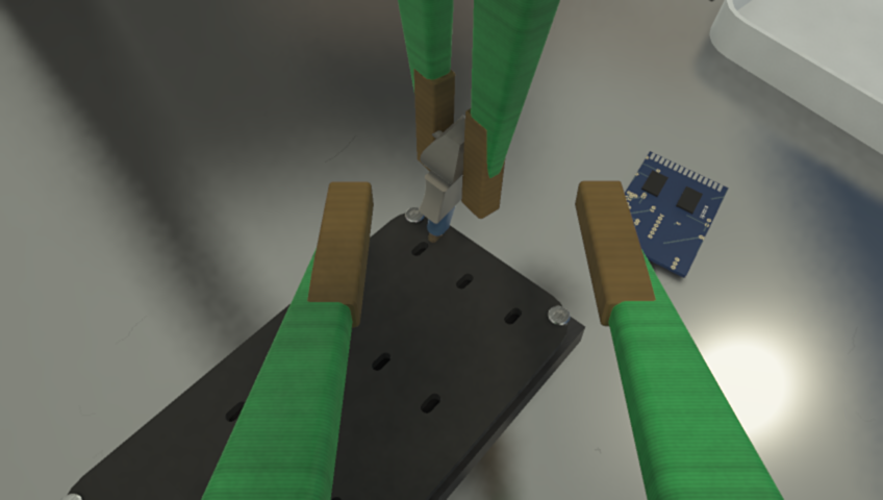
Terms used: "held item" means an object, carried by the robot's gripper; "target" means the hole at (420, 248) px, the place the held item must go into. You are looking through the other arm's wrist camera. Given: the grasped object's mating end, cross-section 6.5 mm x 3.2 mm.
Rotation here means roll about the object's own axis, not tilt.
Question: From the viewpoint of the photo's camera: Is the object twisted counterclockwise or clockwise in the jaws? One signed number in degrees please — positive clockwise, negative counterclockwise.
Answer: -15
